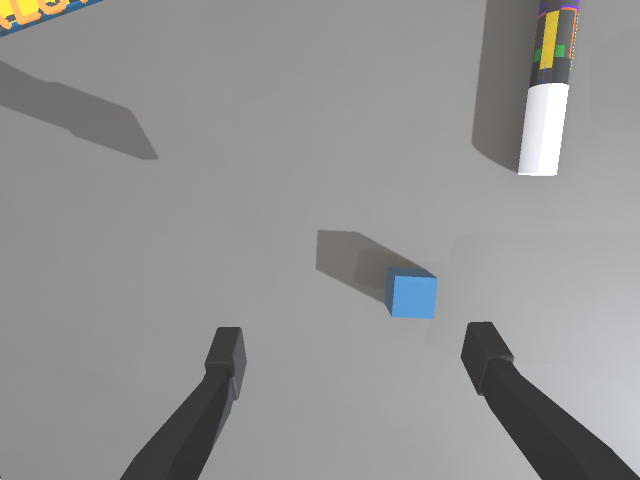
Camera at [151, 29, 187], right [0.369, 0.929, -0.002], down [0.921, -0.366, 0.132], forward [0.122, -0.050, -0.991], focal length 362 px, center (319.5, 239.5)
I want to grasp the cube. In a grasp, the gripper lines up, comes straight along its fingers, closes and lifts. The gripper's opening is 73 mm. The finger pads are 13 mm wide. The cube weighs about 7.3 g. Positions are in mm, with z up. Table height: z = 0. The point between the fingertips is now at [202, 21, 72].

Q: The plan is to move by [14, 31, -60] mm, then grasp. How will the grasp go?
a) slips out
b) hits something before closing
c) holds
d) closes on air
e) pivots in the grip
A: c

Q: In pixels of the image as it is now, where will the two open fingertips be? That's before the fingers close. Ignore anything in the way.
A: [338, 297] and [484, 293]

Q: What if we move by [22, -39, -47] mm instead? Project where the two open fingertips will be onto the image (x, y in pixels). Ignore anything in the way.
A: [207, 373] and [361, 370]

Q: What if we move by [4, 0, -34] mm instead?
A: [265, 319] and [435, 316]
